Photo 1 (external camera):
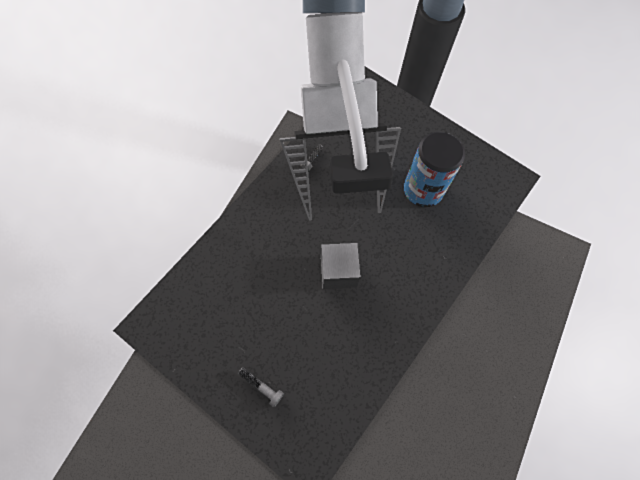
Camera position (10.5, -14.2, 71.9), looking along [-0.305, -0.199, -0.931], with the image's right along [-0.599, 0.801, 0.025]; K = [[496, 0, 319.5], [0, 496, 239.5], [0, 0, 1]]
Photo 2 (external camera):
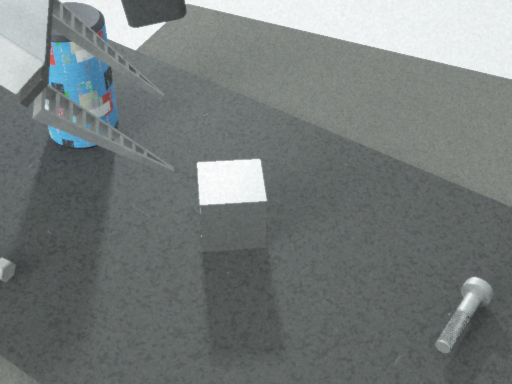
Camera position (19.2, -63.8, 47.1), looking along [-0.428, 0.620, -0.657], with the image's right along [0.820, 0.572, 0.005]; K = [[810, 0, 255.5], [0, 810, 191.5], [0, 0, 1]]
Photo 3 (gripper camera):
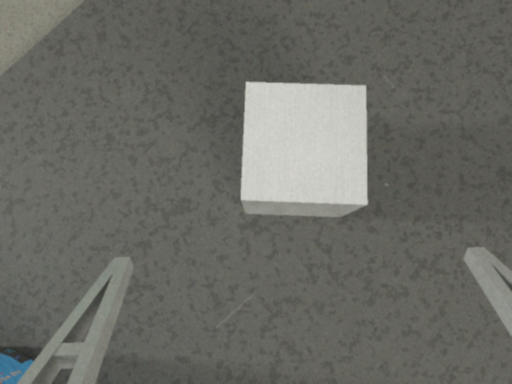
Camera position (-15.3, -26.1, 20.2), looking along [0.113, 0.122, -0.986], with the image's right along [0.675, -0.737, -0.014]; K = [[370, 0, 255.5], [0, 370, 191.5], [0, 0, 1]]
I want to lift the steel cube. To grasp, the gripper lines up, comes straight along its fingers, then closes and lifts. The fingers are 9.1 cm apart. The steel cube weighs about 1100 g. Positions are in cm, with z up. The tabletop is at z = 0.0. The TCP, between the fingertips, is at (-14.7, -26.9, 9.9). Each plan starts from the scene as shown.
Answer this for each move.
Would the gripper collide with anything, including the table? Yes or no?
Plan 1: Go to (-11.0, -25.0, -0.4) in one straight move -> Yes
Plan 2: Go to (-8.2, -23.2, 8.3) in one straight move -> No
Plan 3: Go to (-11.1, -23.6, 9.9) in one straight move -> No
